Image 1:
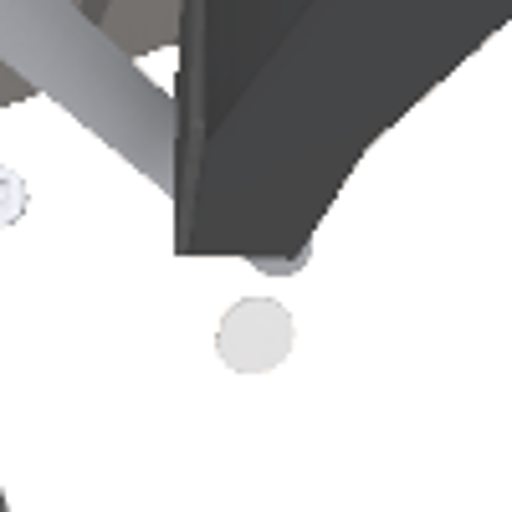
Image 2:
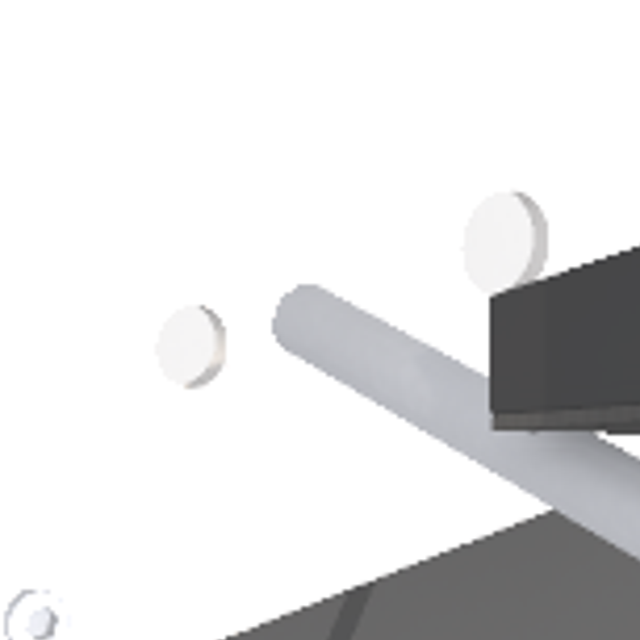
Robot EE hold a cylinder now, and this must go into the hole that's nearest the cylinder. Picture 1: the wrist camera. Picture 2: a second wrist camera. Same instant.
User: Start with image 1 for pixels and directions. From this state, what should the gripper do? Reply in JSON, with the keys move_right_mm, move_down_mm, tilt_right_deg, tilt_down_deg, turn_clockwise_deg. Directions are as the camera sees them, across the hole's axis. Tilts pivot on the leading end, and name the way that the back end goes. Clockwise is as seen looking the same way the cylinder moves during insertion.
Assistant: {"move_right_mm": -3.5, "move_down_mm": 1.8, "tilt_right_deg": 9, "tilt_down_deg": 1, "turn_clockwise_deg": 0}
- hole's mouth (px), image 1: (255, 333)
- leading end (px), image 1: (281, 244)
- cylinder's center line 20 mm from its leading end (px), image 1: (173, 150)
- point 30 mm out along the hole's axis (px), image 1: (180, 211)
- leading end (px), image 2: (303, 318)
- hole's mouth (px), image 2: (194, 347)
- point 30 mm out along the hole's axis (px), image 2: (488, 426)
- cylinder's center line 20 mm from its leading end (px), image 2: (508, 434)
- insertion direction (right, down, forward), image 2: [-0.54, -0.19, 0.82]
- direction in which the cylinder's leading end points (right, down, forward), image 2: [-0.51, -0.35, 0.79]
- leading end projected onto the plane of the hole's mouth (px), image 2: (172, 288)
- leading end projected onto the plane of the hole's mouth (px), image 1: (310, 302)
